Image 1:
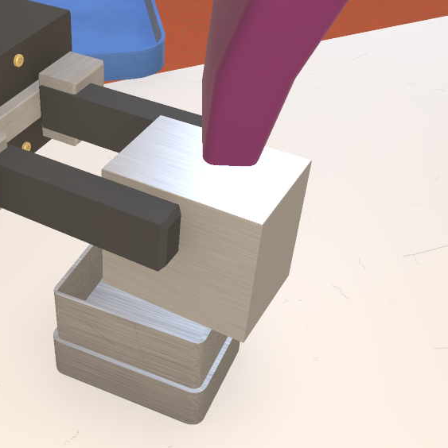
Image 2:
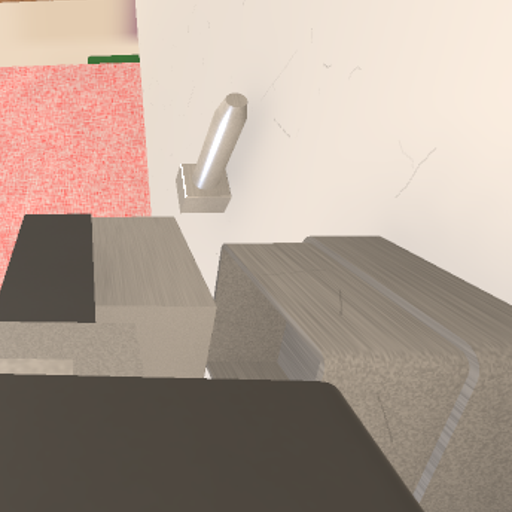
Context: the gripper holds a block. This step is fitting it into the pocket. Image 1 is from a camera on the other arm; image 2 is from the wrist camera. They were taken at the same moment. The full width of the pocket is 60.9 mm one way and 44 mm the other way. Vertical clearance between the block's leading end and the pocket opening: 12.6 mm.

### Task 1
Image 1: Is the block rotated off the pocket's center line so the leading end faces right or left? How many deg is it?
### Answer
1 degree left

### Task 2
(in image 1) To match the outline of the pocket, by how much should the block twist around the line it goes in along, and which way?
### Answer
Anticlockwise, 5°.

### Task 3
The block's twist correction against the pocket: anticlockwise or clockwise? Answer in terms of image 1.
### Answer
The twist correction is anticlockwise.

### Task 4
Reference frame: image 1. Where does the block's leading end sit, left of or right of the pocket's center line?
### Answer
Right

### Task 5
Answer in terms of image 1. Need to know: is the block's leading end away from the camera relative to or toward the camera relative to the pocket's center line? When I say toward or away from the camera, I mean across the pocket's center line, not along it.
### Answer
Toward

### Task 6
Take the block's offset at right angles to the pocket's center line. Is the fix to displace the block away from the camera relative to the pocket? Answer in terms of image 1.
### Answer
Yes
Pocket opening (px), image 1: x=149, y=279
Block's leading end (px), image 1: x=195, y=279
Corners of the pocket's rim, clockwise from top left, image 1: x=106, y=228, x=240, y=269, x=199, y=340, x=56, y=290
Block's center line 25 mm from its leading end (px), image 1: x=200, y=228
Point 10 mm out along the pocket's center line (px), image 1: x=149, y=261
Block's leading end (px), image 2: x=183, y=309
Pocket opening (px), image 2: x=245, y=361
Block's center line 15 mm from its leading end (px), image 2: x=136, y=309
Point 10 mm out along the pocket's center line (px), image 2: x=209, y=360
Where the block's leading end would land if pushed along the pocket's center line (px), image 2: x=224, y=309
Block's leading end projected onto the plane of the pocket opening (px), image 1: x=193, y=303

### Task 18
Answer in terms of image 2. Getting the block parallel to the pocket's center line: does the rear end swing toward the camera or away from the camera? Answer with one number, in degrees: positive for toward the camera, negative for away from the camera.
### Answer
1
